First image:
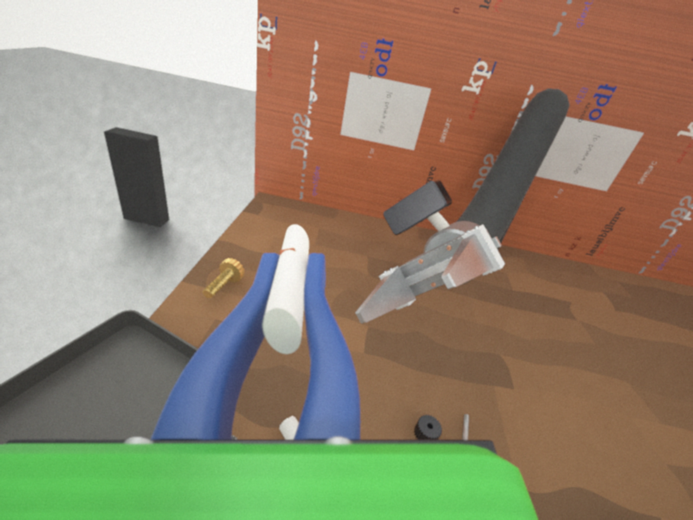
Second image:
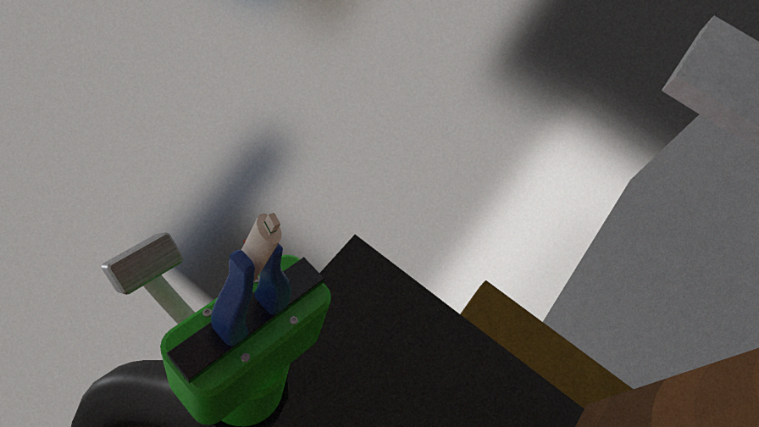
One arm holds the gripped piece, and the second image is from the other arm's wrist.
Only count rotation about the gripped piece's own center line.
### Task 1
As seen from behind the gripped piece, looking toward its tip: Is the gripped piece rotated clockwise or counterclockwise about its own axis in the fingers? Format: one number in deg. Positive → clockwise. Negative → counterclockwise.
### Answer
-11
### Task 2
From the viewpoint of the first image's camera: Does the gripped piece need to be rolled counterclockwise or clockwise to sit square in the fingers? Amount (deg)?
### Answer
clockwise, 11°
